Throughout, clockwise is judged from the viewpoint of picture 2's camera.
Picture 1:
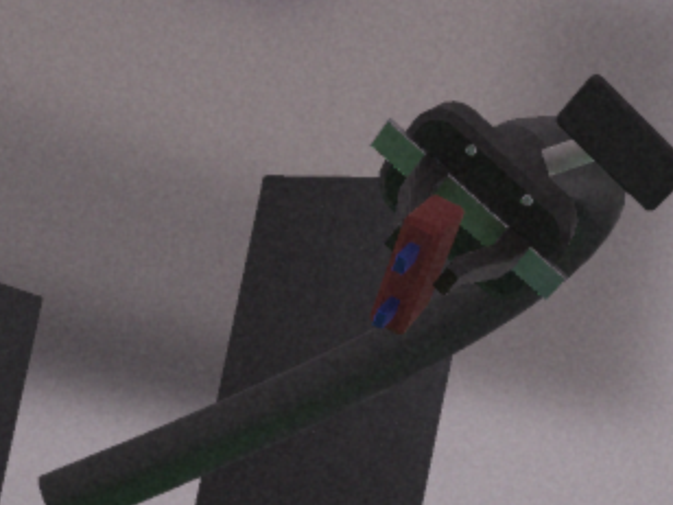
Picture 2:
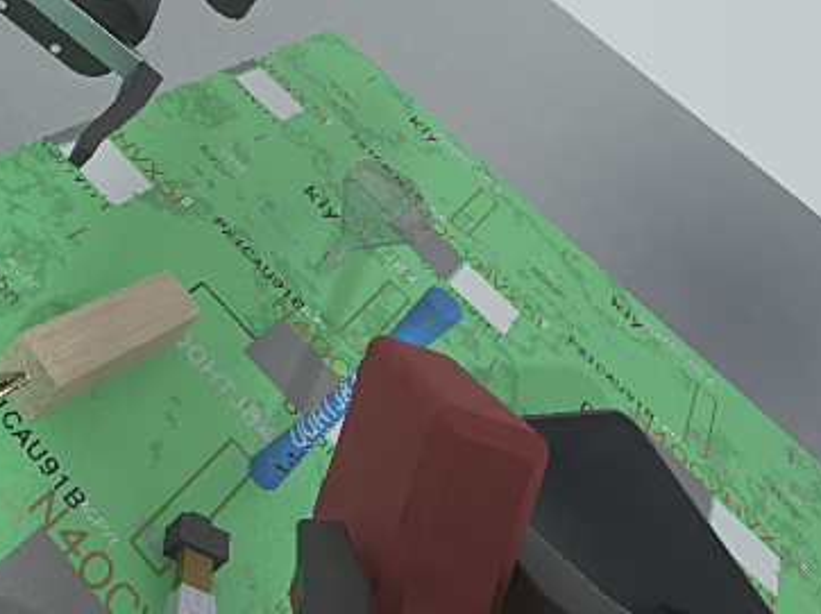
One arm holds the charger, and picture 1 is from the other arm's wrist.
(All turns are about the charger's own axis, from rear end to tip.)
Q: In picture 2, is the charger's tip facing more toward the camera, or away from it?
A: Away

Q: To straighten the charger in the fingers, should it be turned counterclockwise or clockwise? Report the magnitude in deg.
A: 16.7° counterclockwise
